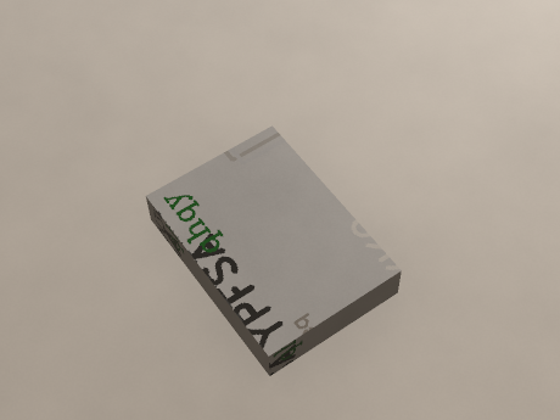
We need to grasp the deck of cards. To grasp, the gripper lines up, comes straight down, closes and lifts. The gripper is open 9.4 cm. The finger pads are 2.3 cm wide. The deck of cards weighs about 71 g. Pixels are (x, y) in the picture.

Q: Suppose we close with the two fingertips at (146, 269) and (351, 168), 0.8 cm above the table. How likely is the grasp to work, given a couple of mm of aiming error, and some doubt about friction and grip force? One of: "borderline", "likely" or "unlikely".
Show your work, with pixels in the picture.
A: Way in: clear.
The fingers overlap it by 0.9 cm from their tips.
Width at the pads: 6.2 cm
Once gripped, the pads press on it head-on.
Weight: about 71 g
Center of mass: (271, 244), 1.5 cm horizontally from the middle of where it's gripped
The pads can hold that.
Answer: likely
